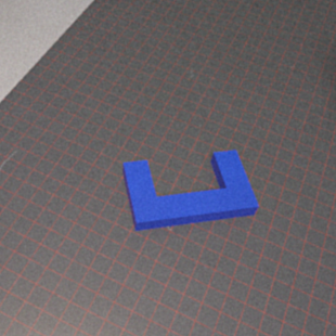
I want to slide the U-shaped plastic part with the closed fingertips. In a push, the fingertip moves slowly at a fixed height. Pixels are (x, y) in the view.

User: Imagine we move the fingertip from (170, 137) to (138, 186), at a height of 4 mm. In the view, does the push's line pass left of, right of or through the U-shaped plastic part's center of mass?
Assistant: Left of it

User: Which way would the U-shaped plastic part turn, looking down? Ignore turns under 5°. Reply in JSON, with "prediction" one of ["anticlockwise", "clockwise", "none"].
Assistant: {"prediction": "anticlockwise"}
